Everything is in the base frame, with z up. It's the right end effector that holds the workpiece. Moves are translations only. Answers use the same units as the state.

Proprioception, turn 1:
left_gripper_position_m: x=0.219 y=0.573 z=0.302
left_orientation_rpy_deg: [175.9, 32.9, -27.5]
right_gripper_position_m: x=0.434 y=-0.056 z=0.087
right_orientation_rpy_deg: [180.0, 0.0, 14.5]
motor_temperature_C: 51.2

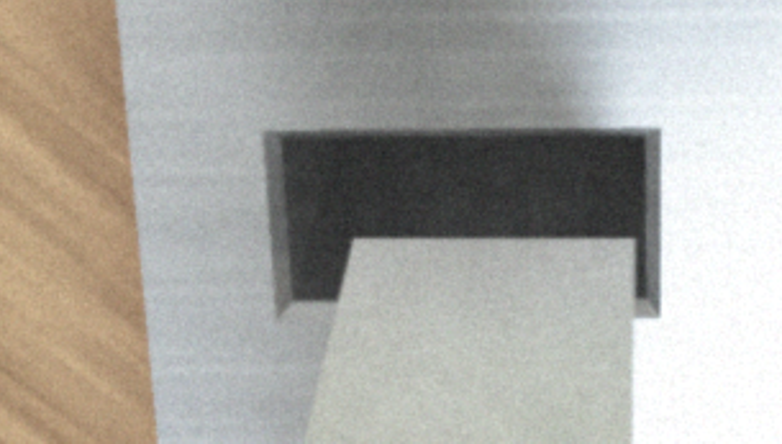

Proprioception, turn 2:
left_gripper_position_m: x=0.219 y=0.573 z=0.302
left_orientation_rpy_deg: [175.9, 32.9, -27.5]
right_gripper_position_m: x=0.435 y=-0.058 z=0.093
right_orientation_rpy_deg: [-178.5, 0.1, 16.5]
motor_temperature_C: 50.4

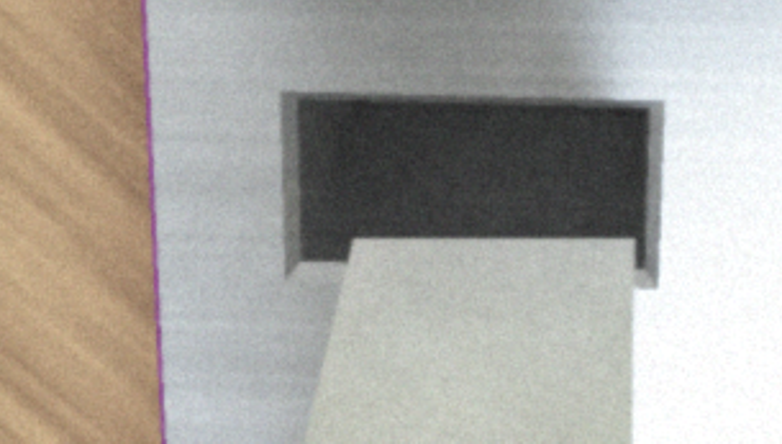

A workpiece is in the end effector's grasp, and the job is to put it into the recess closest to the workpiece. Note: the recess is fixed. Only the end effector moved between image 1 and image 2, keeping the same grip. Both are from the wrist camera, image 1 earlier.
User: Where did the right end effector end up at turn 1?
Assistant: x=0.434 y=-0.056 z=0.087

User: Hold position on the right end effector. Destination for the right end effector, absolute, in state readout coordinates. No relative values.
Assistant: x=0.435 y=-0.058 z=0.093
